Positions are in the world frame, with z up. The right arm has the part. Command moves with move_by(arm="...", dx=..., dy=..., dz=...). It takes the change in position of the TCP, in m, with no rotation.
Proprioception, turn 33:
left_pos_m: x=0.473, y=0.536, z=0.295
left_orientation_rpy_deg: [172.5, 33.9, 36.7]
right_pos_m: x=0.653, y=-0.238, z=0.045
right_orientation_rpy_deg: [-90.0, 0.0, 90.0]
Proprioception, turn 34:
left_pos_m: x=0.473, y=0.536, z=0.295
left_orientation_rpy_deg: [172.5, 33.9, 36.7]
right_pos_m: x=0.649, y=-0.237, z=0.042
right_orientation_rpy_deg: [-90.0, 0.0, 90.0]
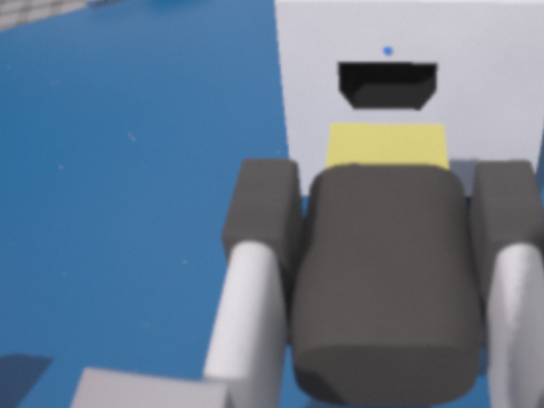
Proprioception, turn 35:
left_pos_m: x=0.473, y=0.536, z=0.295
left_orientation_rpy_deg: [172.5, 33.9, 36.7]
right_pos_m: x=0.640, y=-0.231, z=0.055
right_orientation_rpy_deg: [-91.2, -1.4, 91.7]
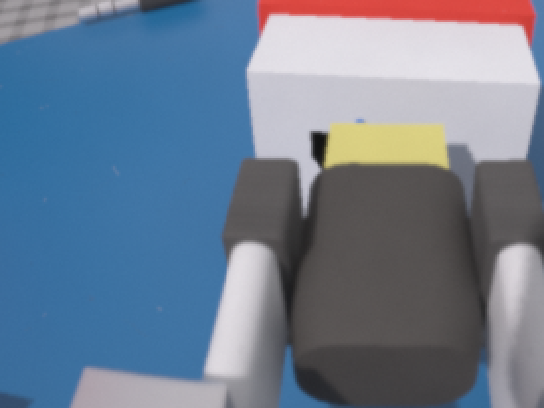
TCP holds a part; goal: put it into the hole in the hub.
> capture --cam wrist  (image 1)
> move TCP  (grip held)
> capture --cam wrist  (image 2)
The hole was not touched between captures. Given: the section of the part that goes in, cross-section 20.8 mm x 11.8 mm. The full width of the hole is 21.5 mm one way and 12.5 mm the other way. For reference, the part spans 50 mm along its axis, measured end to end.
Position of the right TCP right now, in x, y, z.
x=0.640, y=-0.231, z=0.055
